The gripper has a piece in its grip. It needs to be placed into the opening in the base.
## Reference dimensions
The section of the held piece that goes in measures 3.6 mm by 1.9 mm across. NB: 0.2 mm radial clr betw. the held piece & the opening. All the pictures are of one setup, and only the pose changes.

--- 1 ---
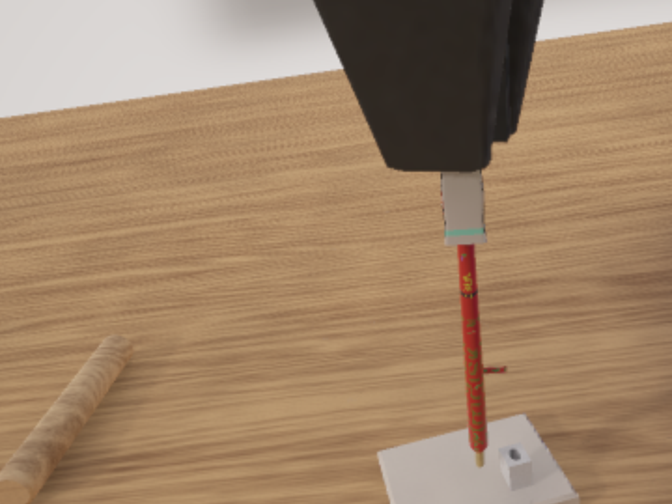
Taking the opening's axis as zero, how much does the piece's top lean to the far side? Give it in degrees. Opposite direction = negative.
-1
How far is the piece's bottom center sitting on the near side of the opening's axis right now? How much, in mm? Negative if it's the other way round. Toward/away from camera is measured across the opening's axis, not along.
+1.5
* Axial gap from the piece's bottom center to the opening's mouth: 0.2 mm

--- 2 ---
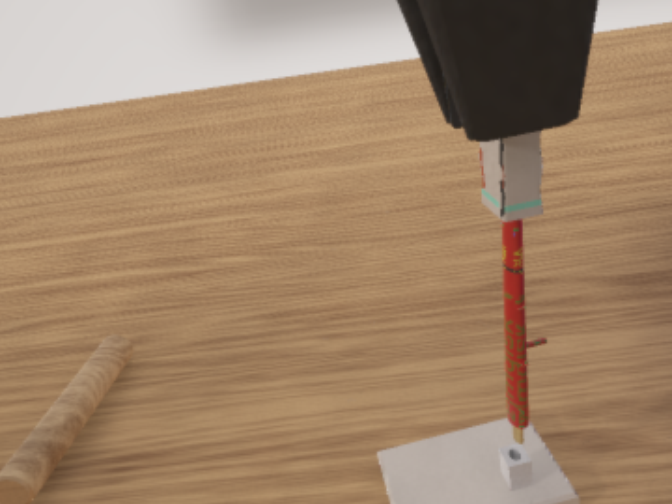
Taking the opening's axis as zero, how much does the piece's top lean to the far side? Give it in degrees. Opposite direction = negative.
-4
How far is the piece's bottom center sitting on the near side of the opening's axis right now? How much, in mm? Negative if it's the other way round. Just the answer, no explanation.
+0.3
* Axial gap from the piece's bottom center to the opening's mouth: 4.1 mm

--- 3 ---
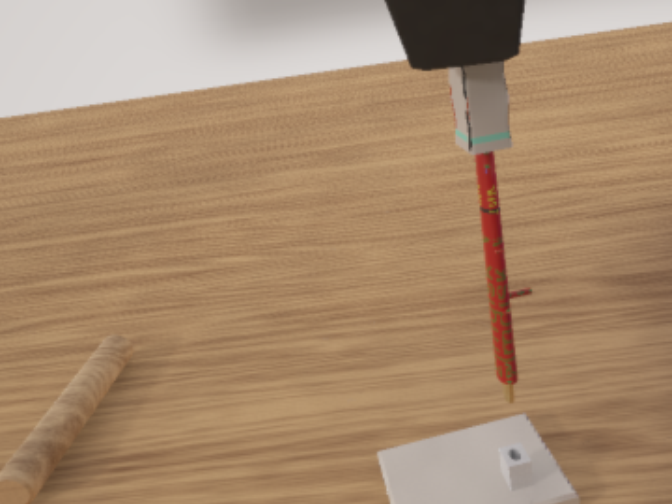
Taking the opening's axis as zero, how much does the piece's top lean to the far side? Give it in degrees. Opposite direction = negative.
0
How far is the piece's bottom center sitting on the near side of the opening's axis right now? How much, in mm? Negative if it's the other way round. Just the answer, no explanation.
0.0
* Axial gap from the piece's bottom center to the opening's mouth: 13.7 mm

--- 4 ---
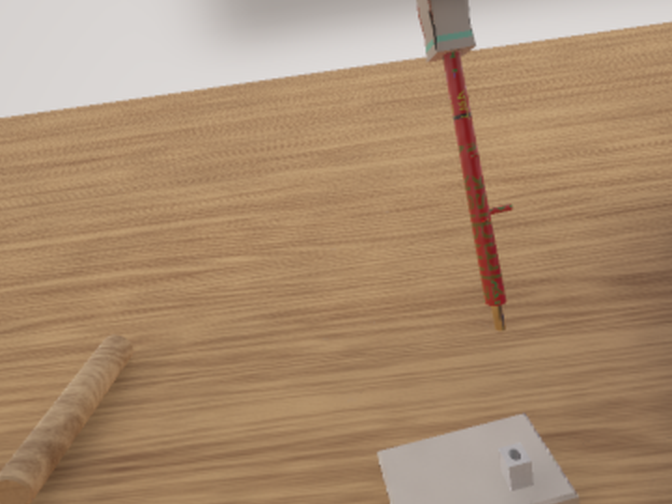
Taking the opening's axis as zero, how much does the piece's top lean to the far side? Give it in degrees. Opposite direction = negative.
+14
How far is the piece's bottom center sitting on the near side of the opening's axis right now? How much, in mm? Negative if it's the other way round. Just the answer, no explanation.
-2.0
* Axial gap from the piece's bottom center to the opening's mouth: 27.9 mm
